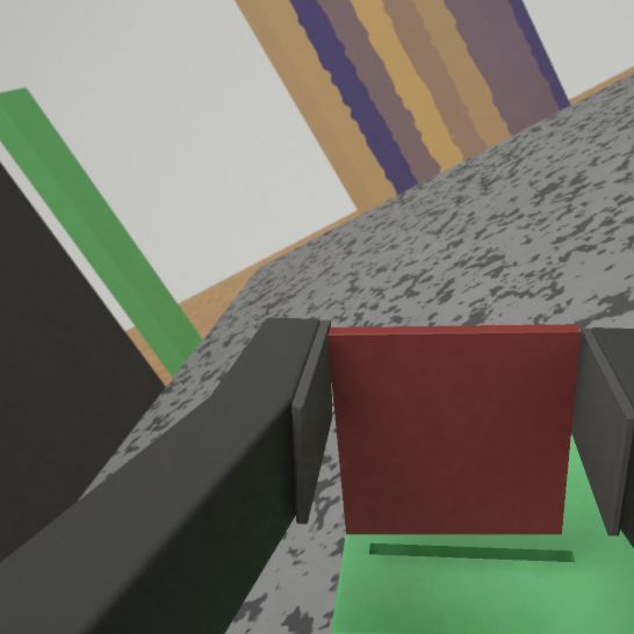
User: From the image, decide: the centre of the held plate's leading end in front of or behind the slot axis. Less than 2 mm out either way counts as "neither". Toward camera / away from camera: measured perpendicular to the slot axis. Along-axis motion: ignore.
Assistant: in front

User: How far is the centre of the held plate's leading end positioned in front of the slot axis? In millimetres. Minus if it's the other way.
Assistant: 6.9

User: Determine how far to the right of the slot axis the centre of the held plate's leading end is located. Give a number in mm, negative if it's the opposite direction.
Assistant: -3.9

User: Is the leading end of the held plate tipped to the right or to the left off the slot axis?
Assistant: right

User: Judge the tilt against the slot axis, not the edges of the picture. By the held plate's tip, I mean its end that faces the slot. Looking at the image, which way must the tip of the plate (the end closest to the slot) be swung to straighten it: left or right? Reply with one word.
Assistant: left

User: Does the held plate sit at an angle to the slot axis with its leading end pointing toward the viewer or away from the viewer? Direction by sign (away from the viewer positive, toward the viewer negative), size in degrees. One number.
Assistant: 7

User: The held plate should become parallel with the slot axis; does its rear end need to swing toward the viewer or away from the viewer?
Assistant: away

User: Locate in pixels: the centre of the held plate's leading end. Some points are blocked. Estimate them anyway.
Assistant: [453, 530]

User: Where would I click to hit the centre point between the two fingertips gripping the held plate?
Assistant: [452, 374]

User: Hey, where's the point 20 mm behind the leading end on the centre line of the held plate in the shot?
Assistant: [452, 449]

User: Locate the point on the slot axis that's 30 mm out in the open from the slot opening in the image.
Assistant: [479, 427]

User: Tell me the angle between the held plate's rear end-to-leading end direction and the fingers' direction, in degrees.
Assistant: 83°

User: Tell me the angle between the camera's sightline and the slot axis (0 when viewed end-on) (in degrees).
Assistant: 49°

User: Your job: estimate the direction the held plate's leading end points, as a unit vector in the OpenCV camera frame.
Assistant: [0.04, 0.89, 0.45]

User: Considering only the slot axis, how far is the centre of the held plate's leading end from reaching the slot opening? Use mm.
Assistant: 10.8 mm

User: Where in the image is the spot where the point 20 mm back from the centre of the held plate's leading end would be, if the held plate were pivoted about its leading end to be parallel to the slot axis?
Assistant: [457, 441]

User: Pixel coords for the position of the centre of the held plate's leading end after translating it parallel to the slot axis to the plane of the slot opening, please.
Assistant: [450, 574]
